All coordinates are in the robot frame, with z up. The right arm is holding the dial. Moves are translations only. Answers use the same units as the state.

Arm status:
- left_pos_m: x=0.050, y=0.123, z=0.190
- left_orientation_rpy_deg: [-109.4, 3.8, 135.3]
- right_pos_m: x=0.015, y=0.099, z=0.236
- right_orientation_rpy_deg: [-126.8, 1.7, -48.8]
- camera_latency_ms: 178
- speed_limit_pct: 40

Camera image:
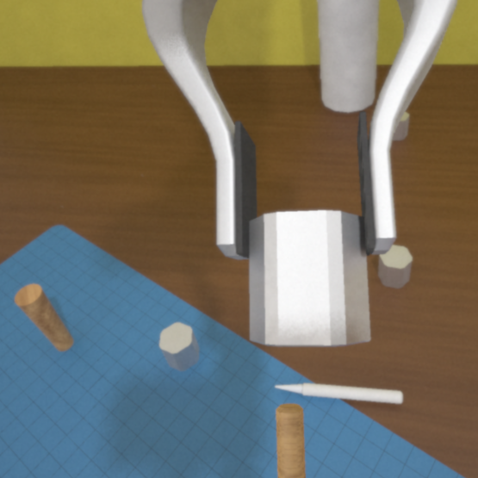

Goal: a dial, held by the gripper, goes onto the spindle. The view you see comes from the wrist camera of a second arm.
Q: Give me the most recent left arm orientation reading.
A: [-109.4, 3.8, 135.3]
